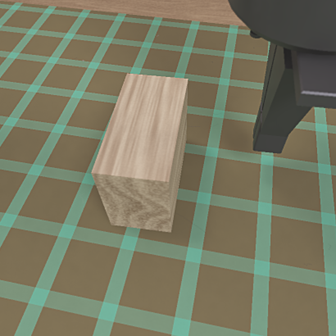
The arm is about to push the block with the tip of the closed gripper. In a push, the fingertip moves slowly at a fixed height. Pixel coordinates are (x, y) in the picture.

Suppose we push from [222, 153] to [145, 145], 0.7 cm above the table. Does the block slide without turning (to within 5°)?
No
